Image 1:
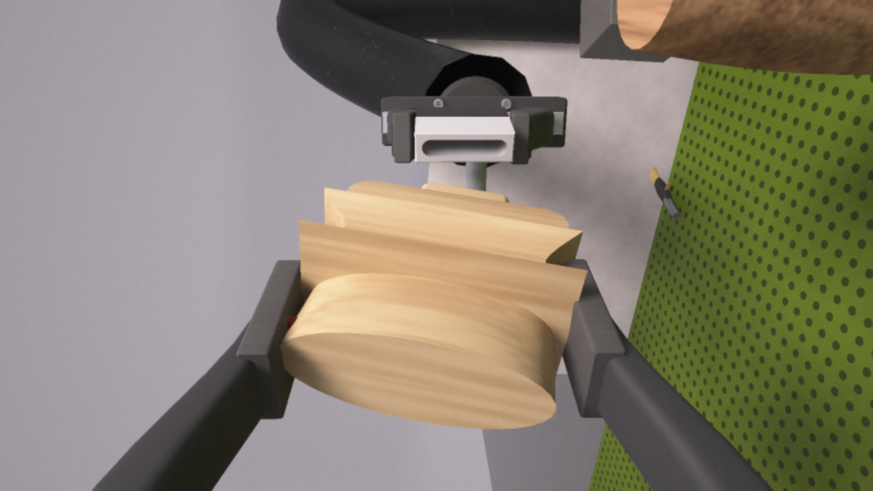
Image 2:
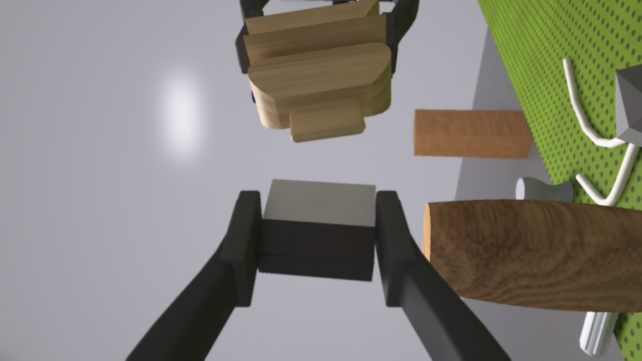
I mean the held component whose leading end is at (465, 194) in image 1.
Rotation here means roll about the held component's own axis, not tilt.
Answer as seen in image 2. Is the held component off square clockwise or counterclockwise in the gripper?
counterclockwise
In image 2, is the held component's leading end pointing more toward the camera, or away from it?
toward
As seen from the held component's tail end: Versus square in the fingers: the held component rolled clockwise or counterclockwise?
clockwise
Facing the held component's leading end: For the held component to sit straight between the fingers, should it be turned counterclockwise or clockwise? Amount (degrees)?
clockwise, 6°
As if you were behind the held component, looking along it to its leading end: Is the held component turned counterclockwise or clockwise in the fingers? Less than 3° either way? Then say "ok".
clockwise
